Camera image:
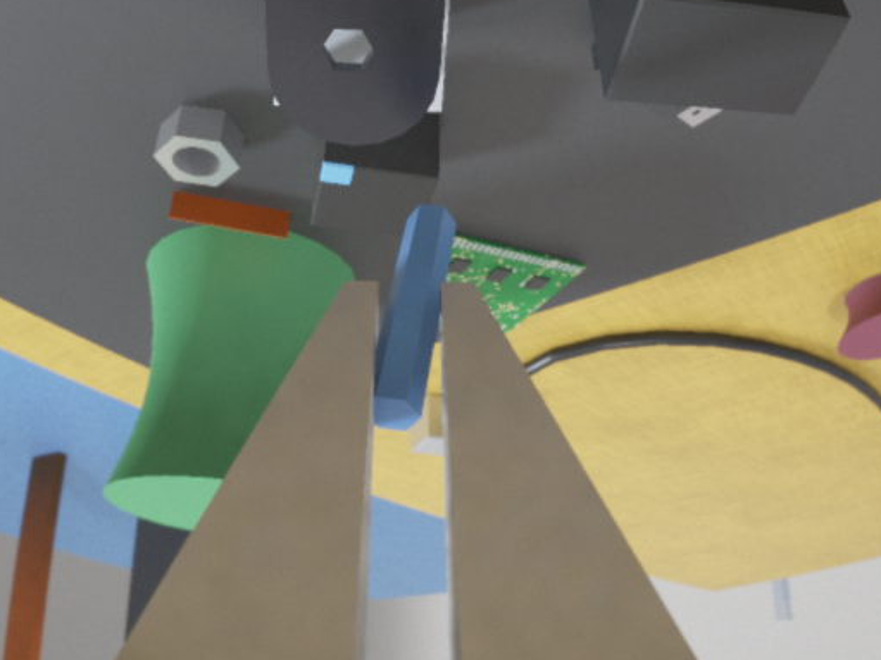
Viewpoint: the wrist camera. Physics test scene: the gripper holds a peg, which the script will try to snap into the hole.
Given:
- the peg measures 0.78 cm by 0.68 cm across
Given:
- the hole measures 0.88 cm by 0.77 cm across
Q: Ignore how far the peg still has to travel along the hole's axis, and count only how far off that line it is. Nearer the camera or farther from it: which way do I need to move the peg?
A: Nearer the camera.
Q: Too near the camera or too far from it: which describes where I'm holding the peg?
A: Too far from it.
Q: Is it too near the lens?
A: No
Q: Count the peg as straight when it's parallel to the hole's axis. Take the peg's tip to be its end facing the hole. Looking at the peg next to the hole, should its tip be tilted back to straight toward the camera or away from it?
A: Its tip should be tilted back away from the camera.
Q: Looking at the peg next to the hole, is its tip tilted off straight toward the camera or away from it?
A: Its tip is tilted off toward the camera.
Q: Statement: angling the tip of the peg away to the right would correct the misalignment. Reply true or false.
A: false
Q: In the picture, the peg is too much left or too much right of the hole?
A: Too much right
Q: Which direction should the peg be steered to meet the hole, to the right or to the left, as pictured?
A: It should be steered to the left.
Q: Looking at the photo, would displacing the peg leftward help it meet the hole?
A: Yes
